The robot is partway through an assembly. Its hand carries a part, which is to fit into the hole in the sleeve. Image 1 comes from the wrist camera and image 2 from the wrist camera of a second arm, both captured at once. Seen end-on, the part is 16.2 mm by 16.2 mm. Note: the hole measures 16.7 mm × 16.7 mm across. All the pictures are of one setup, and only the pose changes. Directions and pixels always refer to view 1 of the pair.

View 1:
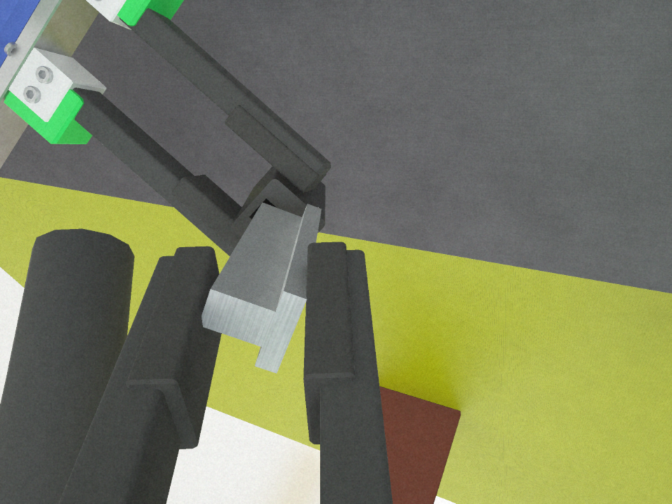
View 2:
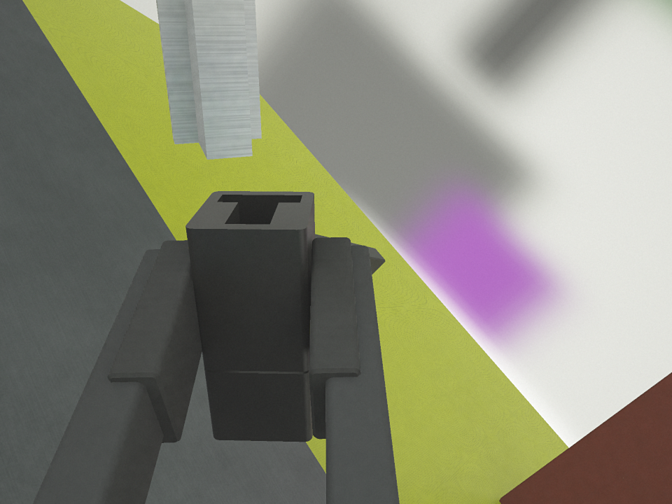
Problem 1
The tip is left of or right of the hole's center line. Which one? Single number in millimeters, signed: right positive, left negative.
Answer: 1.9

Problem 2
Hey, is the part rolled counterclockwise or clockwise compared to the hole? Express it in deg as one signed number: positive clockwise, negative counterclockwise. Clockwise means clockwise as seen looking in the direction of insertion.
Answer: -22

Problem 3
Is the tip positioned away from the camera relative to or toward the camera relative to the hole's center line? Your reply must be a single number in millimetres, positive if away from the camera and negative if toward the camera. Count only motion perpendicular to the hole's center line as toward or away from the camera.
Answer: -4.8

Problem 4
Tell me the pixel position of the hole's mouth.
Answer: (278,225)

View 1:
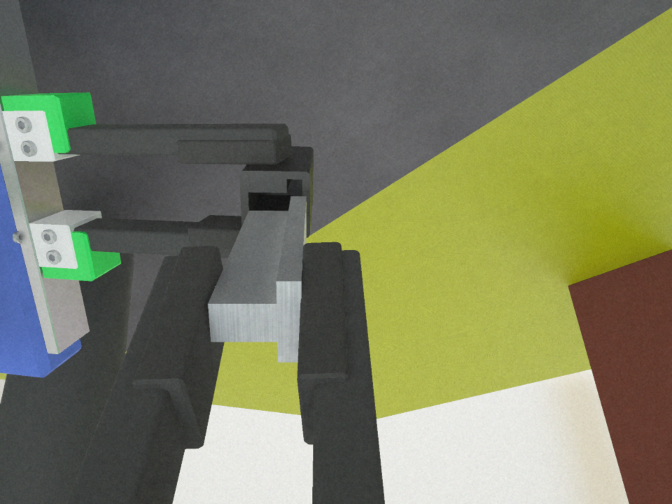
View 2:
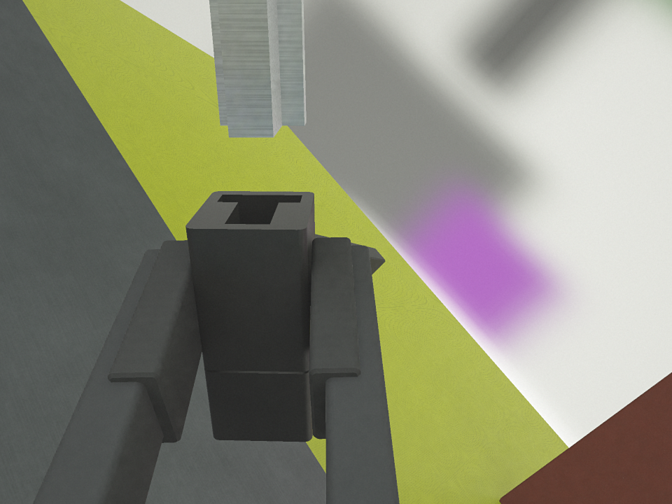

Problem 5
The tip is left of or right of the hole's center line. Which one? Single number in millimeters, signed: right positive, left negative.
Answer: 2.3

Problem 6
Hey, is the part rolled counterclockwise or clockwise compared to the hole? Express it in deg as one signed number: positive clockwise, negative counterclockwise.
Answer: 0

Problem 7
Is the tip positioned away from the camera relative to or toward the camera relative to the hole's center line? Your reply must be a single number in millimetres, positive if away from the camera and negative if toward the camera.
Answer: 0.6

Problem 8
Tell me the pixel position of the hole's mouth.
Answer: (275,205)

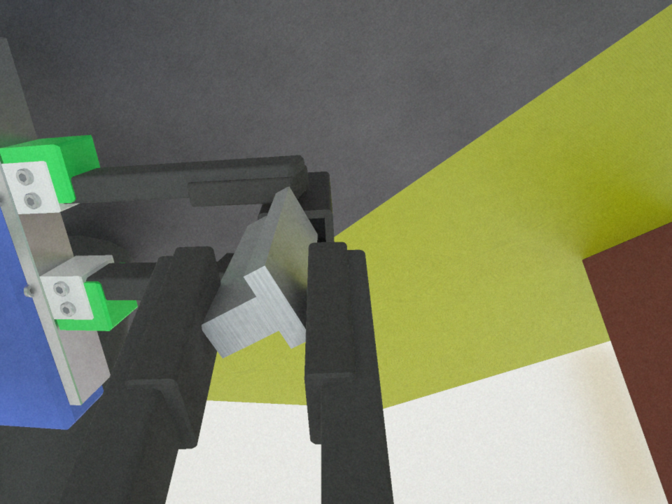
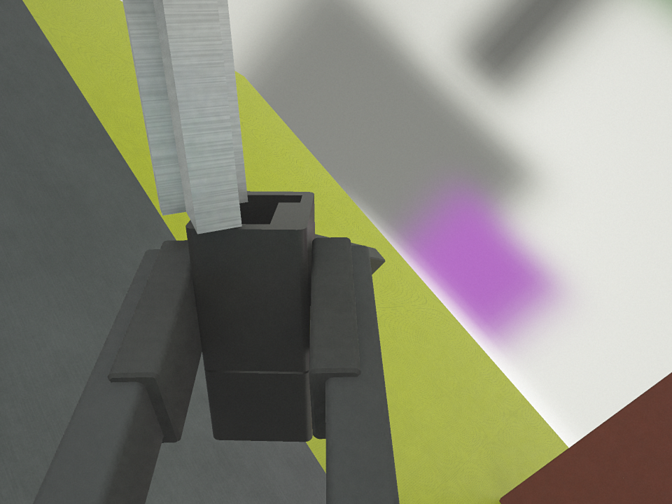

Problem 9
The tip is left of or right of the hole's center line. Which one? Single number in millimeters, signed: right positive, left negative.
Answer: -6.4

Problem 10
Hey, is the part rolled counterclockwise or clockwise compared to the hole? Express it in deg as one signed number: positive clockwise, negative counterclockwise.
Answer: -26

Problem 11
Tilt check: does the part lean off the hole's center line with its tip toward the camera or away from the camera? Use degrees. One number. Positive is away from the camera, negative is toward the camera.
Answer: 1

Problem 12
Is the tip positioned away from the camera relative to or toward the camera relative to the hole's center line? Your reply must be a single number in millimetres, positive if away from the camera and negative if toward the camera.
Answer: -6.1

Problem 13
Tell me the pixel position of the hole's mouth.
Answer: (297,246)

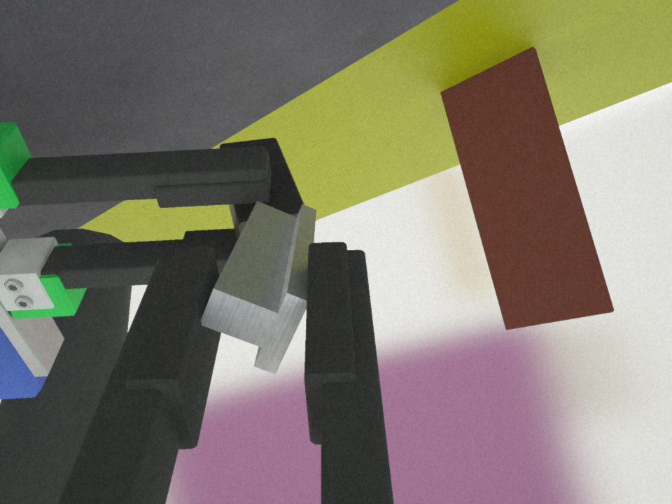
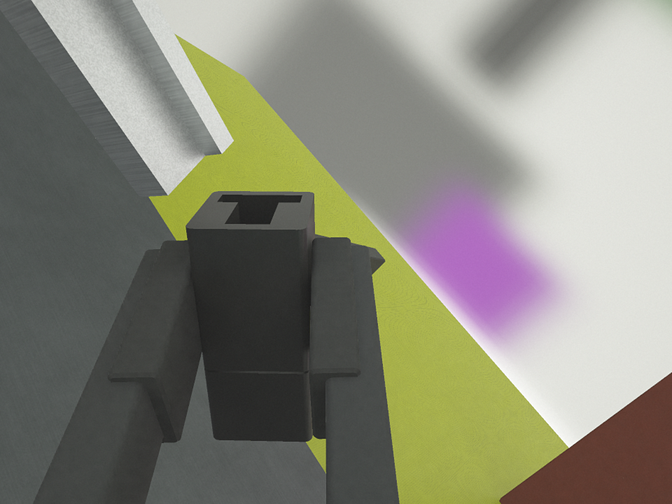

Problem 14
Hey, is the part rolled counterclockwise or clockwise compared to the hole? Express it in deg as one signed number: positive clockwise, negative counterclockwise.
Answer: 26

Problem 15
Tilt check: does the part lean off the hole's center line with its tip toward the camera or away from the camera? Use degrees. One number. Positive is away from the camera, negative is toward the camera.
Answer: 23

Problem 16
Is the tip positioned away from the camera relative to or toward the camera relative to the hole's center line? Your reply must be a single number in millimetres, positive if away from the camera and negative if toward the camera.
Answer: -13.5

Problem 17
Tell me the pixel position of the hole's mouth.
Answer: (275,244)

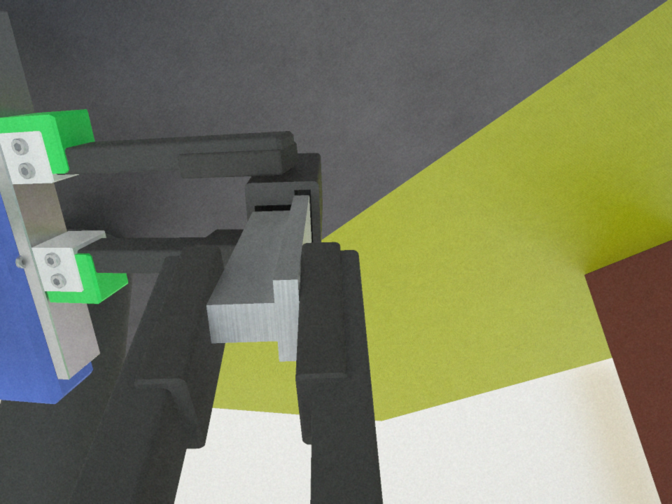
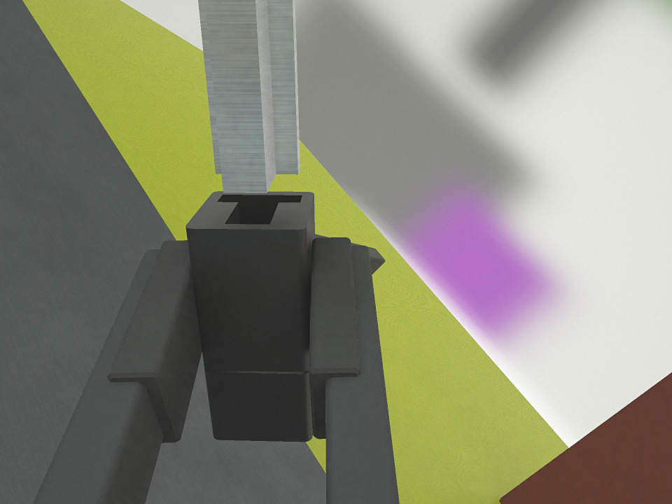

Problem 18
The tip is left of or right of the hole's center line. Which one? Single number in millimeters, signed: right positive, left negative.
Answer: 0.0

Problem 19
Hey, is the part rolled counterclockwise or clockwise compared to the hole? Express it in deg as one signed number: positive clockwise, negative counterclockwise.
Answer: 0

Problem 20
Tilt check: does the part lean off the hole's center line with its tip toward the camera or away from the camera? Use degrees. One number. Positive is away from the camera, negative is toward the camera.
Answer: 0

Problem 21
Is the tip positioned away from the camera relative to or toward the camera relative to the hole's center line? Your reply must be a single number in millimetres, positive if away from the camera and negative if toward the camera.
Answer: 0.0

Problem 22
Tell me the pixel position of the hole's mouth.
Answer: (283,218)
